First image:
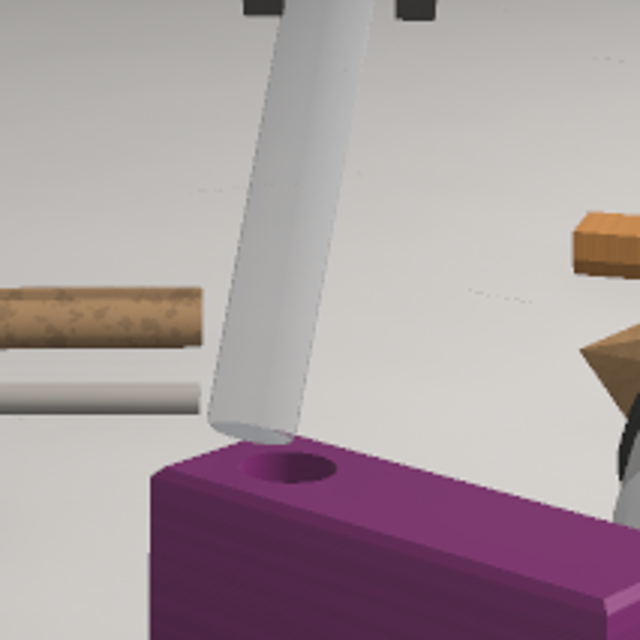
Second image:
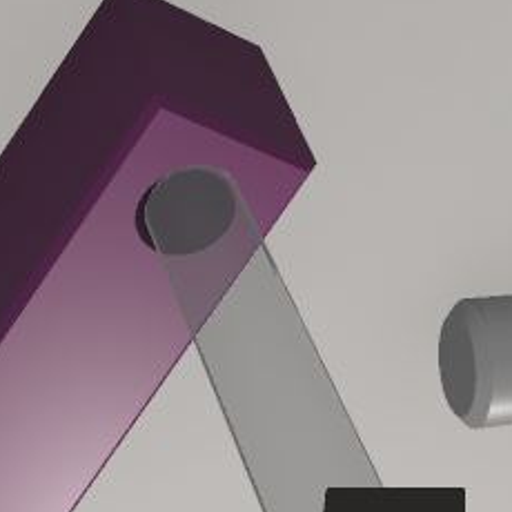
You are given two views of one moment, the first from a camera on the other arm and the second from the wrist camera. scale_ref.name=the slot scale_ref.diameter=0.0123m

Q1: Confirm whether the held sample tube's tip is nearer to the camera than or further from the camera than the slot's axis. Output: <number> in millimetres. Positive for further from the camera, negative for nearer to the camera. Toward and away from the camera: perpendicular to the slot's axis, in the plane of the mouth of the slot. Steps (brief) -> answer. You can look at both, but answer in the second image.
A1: The second image: leading end at (189, 198), slot at (185, 212)
The first image: leading end at (250, 433), slot at (288, 467)
Let g be the gap along the axis, d the offset away from the second image's camera, and s the offset to the right in the second image
s ≈ 0.9 mm
In the second image it looks -1.5 mm out along the axis: 0.58 g + 0.81 d = -1.5
In the first image it looks 3.9 mm out along the axis: 0.95 g + 0.04 d + 0.3 s = 3.9
Solving: g = 4.0 mm, d = -4.7 mm
=> -4.7
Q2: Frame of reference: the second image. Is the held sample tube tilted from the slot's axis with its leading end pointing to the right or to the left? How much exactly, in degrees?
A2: Left, 4 deg
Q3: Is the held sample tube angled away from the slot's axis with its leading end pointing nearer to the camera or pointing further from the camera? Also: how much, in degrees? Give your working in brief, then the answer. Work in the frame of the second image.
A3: If it were straight, the held sample tube would be seen about 35° from end-on
It's seen about 45° from end-on
Its tail end leans 45 - 35 = 10° further from the camera, so its leading end points nearer to the camera
=> Nearer, 10 deg
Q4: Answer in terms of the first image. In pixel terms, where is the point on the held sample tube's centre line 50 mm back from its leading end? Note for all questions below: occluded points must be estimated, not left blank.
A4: (322, 32)
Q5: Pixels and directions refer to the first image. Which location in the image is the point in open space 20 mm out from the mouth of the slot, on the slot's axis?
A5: (290, 304)
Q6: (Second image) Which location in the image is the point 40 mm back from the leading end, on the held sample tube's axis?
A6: (306, 462)
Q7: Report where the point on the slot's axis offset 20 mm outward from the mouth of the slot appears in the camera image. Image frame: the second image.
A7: (218, 313)
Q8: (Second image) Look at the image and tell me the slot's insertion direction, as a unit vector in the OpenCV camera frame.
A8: [-0.35, -0.39, 0.85]
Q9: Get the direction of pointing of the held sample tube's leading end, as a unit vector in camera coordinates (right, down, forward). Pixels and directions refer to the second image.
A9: [-0.43, -0.52, 0.74]
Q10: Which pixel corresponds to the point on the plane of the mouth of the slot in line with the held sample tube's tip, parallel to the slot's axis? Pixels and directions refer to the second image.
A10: (183, 180)
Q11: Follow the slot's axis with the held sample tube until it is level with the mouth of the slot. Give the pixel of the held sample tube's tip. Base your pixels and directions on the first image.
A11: (249, 465)
